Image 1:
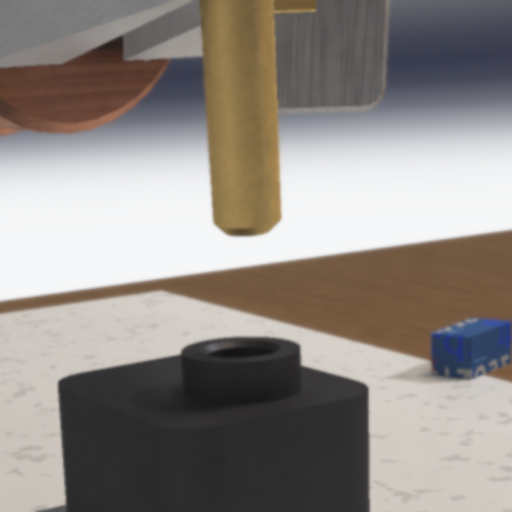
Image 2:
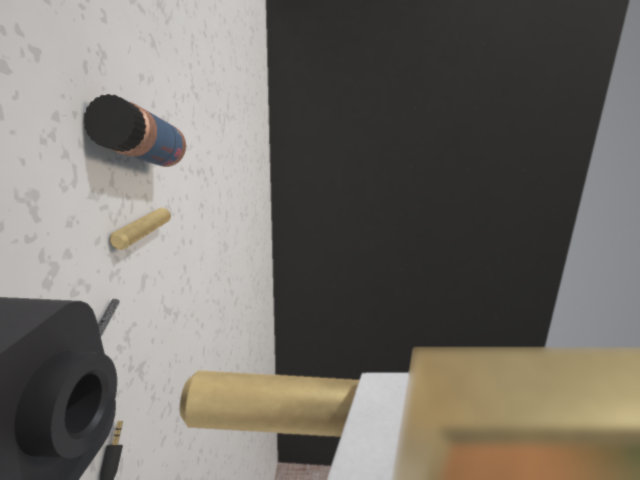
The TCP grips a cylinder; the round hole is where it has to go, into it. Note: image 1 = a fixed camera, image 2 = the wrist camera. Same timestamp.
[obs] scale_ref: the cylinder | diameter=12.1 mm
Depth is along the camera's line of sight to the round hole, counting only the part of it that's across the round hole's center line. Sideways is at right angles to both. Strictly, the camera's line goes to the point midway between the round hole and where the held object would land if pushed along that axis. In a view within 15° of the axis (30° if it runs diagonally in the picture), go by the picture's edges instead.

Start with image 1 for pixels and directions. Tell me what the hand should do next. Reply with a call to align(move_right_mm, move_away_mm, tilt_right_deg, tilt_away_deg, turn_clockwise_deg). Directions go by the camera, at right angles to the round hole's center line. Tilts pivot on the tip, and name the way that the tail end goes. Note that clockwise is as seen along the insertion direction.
align(-2.0, 1.9, 1, 5, 0)
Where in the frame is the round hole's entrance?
[240, 348]
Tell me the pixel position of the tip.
[247, 231]
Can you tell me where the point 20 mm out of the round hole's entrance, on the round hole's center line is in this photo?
[236, 239]
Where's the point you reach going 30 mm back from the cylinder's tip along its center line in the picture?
[239, 56]
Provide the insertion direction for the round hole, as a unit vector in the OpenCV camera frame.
[0.06, 0.97, 0.24]
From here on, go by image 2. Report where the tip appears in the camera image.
[185, 397]
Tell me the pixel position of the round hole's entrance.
[88, 403]
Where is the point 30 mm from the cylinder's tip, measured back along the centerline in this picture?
[316, 405]
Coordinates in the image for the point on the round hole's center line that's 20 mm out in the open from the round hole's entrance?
[175, 408]
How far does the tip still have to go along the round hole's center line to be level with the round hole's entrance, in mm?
21.4 mm
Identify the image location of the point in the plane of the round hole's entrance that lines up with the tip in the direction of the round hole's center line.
[95, 392]
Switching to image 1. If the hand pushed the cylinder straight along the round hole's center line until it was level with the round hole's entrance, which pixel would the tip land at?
[251, 350]
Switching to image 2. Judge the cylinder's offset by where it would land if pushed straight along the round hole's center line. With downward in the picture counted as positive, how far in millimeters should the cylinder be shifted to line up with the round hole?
+2.3 mm
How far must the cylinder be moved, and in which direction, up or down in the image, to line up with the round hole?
2.3 mm down
